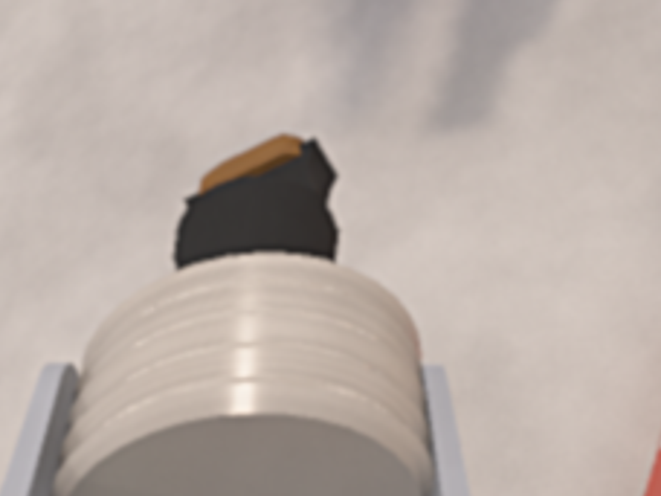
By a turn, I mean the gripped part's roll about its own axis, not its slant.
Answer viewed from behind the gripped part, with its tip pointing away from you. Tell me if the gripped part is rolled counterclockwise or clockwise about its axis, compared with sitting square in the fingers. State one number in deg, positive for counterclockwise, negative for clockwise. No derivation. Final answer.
29
